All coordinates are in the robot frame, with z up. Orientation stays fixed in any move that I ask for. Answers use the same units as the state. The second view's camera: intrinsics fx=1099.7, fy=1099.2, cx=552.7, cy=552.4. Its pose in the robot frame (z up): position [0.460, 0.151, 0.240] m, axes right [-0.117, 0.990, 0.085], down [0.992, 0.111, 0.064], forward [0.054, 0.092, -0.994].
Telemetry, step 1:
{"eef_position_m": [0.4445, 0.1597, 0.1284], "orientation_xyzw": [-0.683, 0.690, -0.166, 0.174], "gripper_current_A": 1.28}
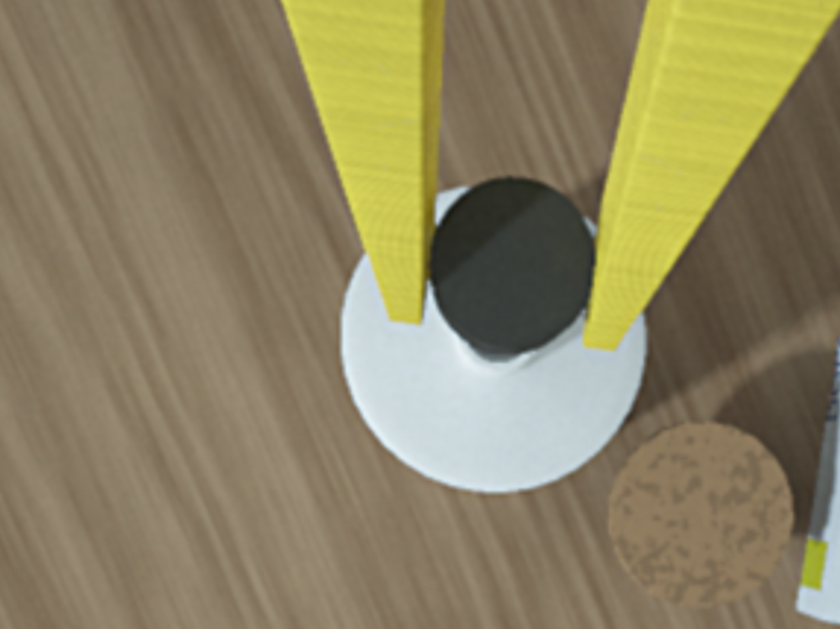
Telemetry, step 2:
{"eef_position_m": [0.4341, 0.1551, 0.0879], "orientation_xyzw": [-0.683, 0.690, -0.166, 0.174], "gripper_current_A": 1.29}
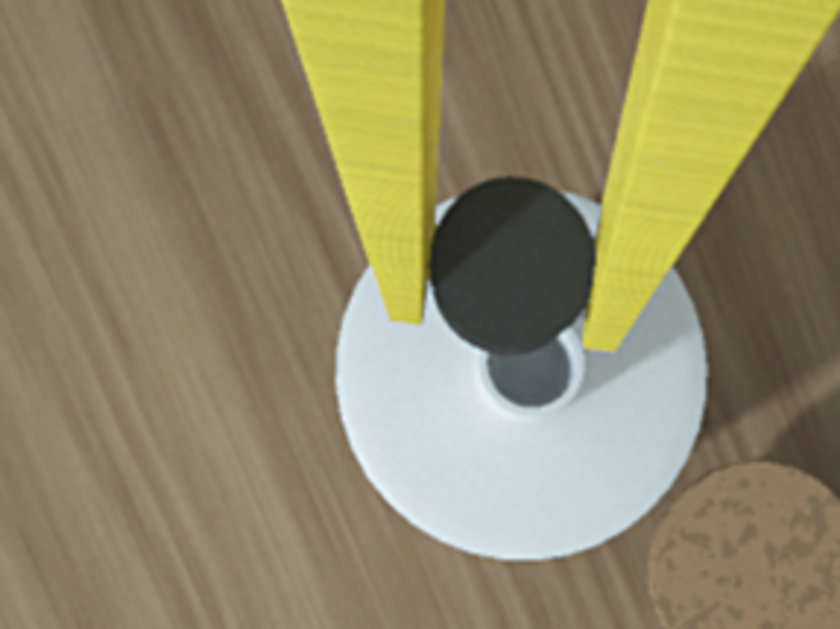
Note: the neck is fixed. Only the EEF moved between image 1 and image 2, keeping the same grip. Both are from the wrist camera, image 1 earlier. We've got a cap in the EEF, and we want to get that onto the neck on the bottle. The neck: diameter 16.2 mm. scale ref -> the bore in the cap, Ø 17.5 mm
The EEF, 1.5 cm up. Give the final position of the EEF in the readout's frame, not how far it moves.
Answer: [0.4341, 0.1551, 0.1029]
